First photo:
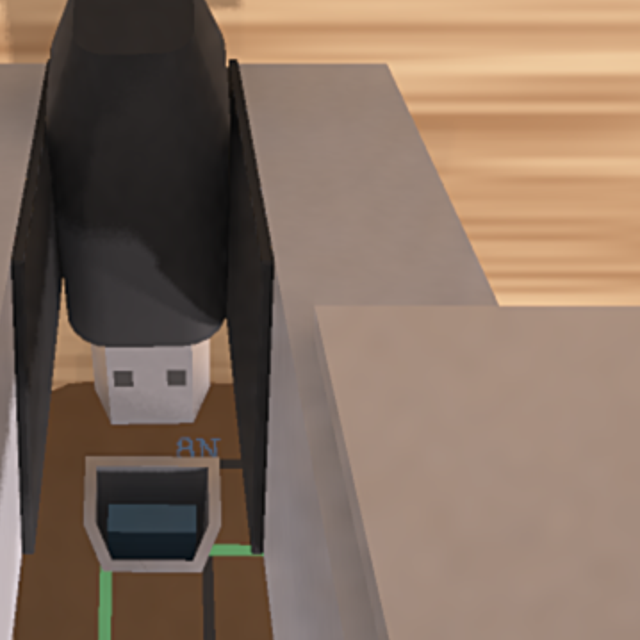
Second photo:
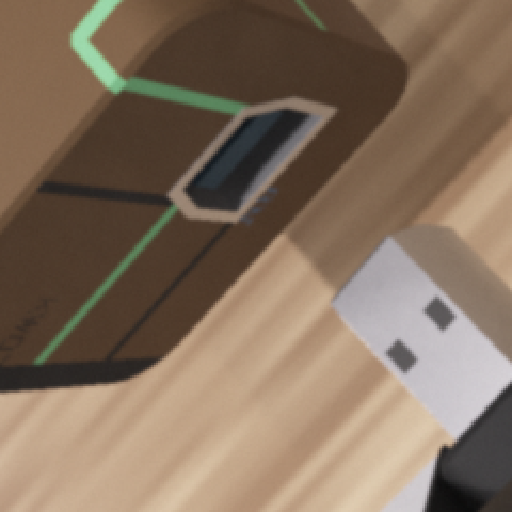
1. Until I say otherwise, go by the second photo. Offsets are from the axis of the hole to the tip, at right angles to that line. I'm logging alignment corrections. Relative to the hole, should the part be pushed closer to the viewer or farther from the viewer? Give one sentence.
It should be pushed closer to the viewer.
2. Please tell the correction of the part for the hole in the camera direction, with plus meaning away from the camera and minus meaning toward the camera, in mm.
-5 mm
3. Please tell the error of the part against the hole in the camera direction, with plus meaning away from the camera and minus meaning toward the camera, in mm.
+5 mm
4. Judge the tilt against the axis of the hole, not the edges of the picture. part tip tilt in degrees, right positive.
-2
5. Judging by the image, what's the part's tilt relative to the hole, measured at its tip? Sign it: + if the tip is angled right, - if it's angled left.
-2°
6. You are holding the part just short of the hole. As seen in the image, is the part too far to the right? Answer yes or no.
Yes
